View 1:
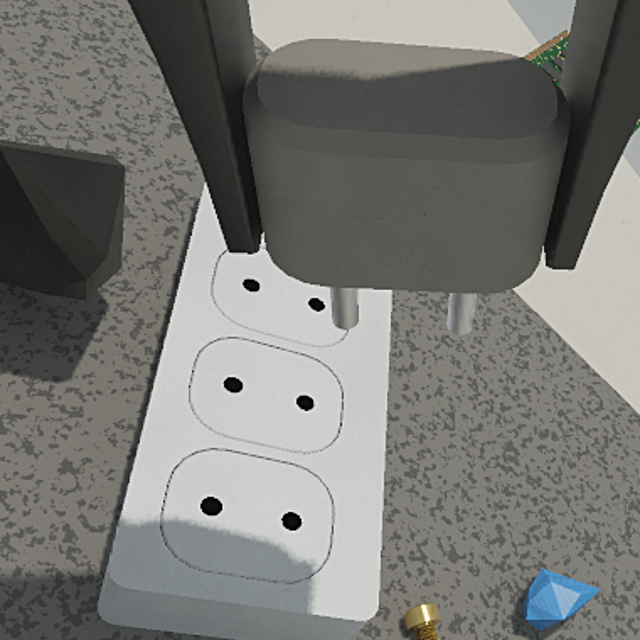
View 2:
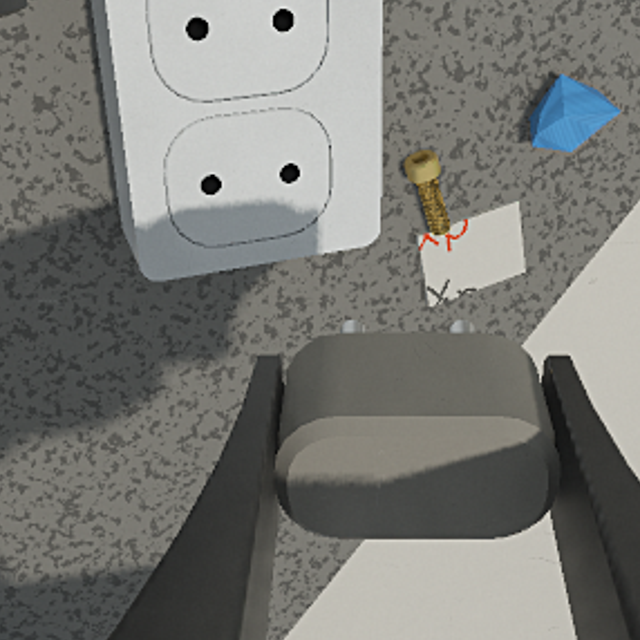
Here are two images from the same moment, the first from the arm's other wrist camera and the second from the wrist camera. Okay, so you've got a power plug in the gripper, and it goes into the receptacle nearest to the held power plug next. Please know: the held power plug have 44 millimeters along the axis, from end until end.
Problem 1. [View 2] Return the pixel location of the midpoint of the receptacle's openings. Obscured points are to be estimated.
(250, 179)

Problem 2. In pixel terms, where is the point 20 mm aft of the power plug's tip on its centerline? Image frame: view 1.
(405, 234)

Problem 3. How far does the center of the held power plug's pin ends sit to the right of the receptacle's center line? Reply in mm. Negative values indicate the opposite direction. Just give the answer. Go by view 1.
5.9

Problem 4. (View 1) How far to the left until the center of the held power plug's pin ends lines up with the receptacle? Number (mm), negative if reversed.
5.9

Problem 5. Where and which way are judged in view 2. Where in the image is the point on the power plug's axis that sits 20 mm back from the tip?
(411, 393)

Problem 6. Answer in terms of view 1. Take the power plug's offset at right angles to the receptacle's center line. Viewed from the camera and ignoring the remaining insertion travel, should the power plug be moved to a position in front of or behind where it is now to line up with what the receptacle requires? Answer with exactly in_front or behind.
in_front

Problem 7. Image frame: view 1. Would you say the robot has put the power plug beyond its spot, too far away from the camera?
Yes

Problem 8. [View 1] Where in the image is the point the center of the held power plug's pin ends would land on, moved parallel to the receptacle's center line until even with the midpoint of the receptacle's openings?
(279, 517)

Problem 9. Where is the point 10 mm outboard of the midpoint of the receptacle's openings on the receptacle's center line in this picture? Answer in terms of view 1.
(263, 495)

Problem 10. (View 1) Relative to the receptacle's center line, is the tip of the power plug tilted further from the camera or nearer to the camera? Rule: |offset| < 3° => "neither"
Further

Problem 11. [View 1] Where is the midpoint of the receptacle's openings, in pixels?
(252, 514)

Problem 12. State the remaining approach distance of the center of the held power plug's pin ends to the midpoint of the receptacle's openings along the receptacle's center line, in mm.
77.3 mm

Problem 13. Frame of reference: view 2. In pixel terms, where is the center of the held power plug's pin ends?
(407, 329)

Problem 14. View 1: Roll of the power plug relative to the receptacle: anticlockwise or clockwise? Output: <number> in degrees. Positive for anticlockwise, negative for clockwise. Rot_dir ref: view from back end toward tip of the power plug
0

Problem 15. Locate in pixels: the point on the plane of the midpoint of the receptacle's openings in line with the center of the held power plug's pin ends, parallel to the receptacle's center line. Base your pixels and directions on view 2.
(277, 173)

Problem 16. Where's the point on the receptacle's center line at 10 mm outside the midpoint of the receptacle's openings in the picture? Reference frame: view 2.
(263, 195)

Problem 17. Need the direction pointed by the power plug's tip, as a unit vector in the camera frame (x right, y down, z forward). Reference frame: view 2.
[0.01, -0.54, 0.84]

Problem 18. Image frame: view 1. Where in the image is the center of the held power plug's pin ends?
(402, 324)

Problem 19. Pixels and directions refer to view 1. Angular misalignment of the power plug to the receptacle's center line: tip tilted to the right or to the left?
Right

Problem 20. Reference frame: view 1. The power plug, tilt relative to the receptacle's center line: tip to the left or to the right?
Right

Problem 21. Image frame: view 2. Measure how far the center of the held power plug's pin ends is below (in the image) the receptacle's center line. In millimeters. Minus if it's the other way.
-0.4

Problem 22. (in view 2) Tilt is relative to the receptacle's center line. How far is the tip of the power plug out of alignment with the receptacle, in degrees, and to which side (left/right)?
21 degrees, right

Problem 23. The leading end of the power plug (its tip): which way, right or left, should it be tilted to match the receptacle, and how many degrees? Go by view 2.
Left, 21°
